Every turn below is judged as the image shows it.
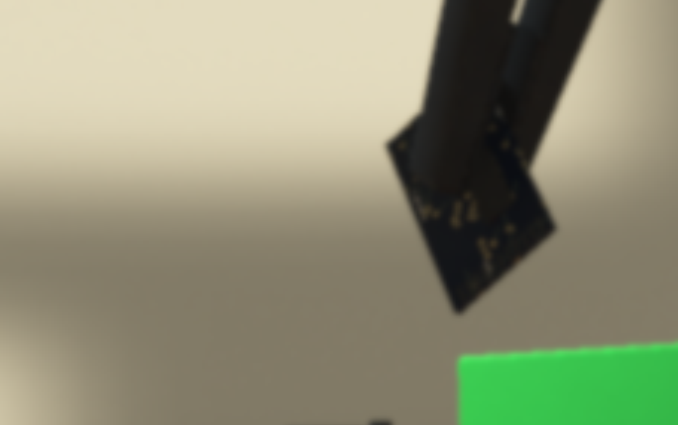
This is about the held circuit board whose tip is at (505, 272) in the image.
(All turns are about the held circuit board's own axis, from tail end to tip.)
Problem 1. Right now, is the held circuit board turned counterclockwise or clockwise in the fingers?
clockwise
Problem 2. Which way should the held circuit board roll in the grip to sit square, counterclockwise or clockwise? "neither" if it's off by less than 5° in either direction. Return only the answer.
counterclockwise
